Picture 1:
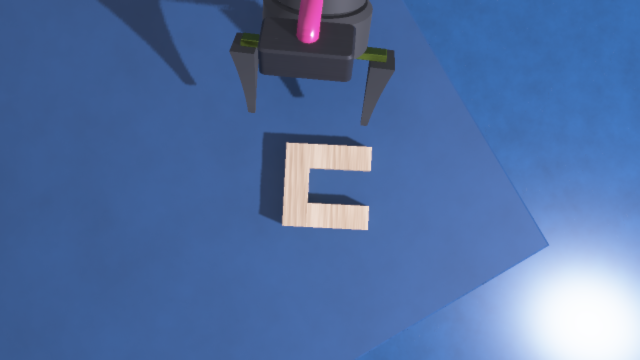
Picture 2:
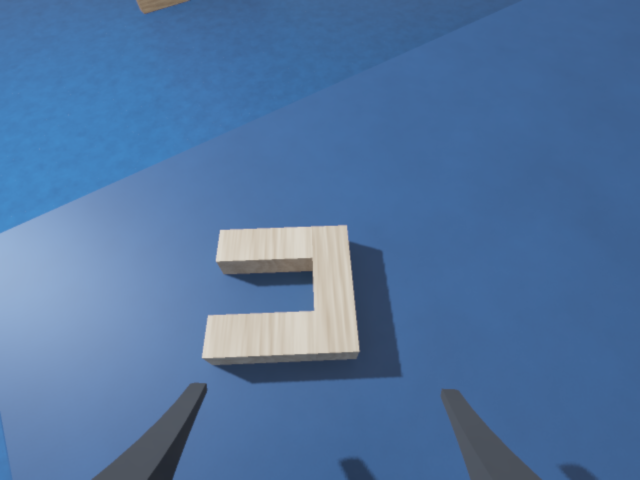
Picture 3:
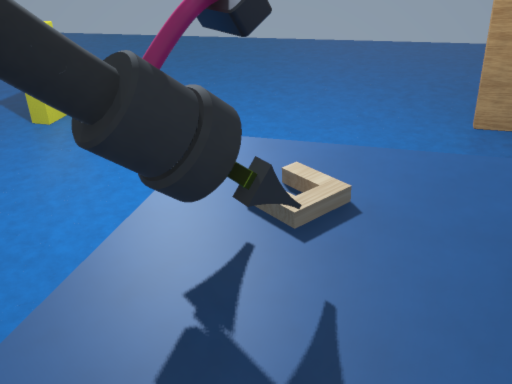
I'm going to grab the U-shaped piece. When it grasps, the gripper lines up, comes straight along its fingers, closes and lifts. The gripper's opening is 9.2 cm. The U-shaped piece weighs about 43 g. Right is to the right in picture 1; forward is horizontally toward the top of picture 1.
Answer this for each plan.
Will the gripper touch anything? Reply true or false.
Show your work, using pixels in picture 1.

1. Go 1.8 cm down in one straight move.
Path of the gripper's tip: (307, 118) to (308, 120)
Height above the table: 4.5 cm to 2.7 cm
Nothing is in the way.
Answer: false
